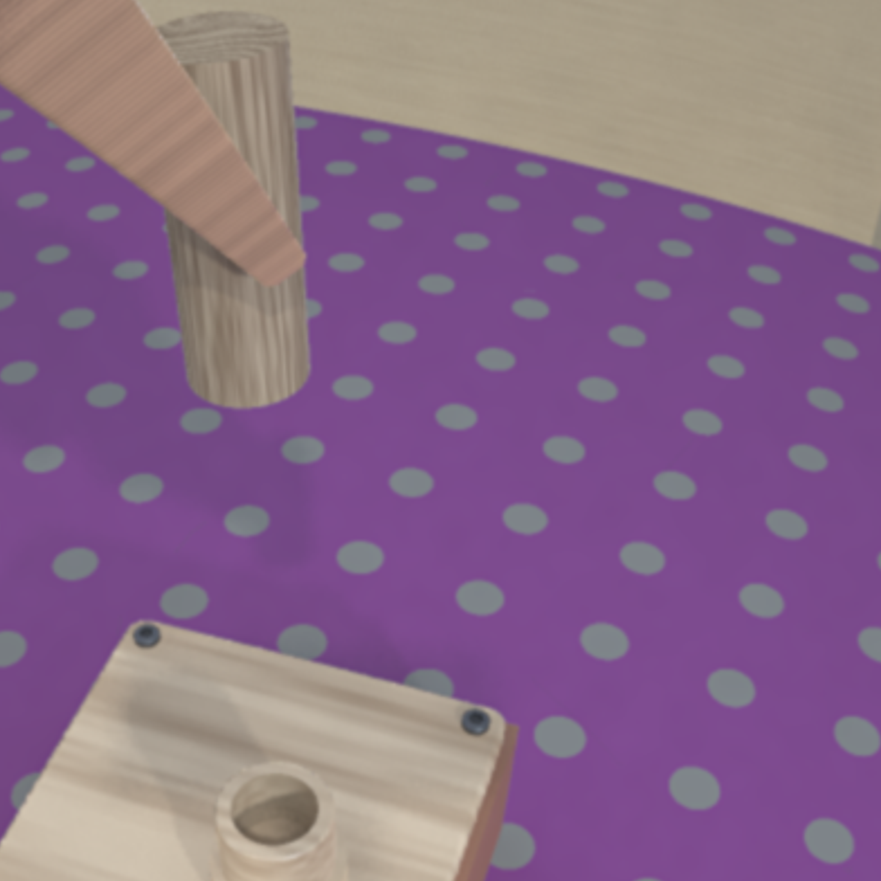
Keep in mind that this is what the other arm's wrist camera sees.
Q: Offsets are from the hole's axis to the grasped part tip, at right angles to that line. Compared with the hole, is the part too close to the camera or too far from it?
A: Too far

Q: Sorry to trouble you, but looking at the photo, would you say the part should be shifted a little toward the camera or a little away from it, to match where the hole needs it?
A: toward

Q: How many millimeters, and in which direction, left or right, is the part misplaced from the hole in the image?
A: 0.7 mm, right
